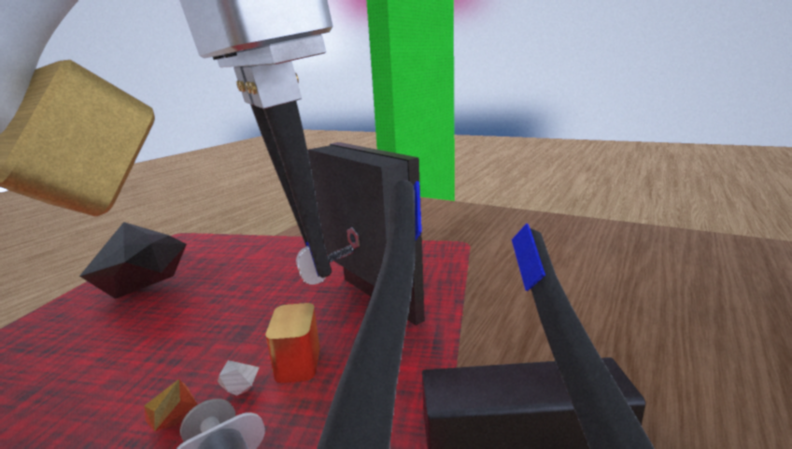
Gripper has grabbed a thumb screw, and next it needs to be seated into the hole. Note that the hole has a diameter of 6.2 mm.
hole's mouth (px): (352, 238)
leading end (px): (351, 249)
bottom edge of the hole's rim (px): (354, 243)
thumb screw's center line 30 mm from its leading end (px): (301, 270)
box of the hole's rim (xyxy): [349, 233, 355, 243]
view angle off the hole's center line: 62°
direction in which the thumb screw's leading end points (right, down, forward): [0.86, -0.35, 0.38]
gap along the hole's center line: 2 mm
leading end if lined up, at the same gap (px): (349, 239)
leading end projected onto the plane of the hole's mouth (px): (354, 247)

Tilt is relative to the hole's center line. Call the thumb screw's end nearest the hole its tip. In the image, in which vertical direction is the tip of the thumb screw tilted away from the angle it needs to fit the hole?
Up

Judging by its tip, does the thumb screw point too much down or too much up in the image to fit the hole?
up

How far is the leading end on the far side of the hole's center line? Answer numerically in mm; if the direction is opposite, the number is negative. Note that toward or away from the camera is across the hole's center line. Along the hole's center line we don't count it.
+1

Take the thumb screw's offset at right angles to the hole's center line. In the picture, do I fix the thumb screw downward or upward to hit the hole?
Fix it upward in the picture.

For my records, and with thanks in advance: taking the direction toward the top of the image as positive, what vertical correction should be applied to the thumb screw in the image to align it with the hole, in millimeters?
+6 mm

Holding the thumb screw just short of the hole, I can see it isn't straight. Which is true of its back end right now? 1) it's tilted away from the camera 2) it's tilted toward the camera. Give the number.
1
